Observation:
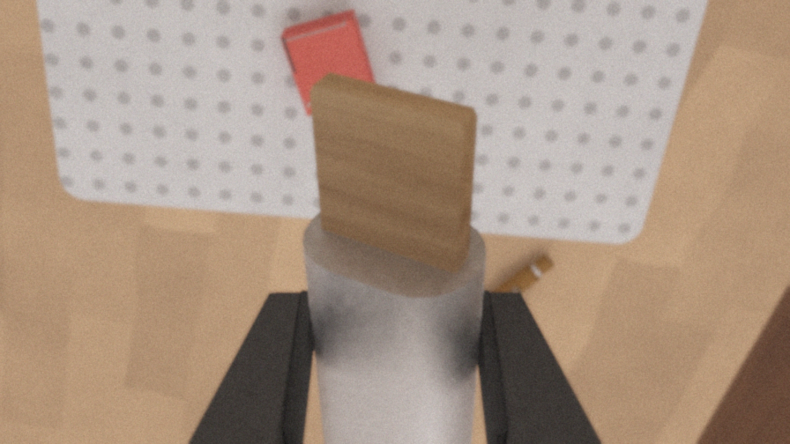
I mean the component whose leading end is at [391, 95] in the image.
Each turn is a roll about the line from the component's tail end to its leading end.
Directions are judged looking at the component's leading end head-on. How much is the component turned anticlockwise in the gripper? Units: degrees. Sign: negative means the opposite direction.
-27.9
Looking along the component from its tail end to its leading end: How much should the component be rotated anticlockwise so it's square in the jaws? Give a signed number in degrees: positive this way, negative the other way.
-27.9
